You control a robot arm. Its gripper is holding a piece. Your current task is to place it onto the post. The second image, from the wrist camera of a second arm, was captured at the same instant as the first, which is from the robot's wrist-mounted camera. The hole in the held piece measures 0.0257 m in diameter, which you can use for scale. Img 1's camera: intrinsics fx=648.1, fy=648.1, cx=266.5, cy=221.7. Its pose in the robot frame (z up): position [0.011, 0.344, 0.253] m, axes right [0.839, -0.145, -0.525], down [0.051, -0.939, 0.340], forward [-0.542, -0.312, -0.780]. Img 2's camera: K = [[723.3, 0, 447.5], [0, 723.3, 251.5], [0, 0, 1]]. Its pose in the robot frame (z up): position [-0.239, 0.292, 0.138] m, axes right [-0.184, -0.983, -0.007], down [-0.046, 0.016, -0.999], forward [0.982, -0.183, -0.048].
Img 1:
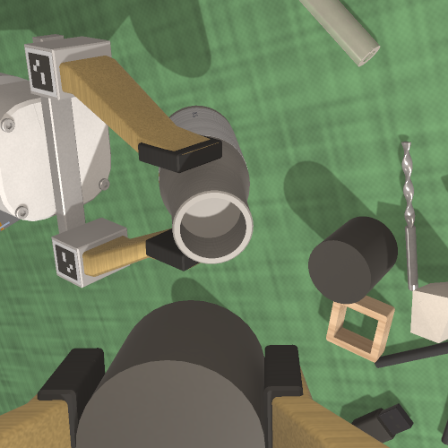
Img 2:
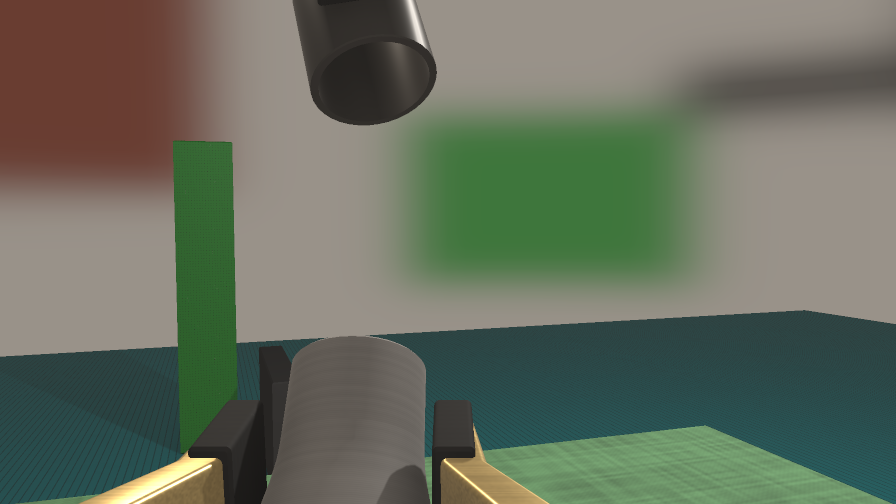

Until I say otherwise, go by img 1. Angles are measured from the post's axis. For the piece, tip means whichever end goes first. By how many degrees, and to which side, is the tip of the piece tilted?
8° to the right

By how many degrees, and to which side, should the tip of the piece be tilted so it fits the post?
8° to the left

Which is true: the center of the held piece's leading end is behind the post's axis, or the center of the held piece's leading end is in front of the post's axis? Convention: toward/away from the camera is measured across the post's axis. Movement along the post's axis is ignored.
In front

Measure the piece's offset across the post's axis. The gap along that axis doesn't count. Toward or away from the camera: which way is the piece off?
Toward the camera

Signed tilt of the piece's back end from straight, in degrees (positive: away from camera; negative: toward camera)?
-15°

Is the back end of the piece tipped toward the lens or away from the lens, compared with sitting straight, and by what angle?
Toward the lens, 15°

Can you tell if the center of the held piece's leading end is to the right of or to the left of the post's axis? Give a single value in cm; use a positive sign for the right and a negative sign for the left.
-0.9

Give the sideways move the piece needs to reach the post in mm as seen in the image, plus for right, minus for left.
+9 mm

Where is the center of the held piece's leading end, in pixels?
(192, 369)

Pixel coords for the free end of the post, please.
(213, 228)

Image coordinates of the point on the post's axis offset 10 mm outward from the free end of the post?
(216, 243)

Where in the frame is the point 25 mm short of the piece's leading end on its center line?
(175, 432)

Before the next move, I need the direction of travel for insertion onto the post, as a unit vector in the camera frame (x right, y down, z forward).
[-0.15, -0.41, 0.90]

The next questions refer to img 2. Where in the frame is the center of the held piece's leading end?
(374, 84)

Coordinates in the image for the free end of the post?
(359, 368)

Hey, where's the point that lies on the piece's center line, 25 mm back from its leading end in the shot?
(355, 8)

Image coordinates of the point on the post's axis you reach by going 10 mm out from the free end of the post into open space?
(363, 321)

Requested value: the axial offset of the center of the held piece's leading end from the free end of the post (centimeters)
6.8 cm

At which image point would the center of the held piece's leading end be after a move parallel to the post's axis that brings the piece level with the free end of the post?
(350, 341)

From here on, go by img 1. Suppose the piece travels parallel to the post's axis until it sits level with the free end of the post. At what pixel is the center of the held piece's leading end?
(181, 228)

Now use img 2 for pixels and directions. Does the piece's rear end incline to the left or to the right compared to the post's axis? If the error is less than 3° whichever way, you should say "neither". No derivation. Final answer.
Left

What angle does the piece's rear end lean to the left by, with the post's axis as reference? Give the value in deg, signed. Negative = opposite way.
+15

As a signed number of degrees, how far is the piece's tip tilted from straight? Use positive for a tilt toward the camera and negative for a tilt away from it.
-7°
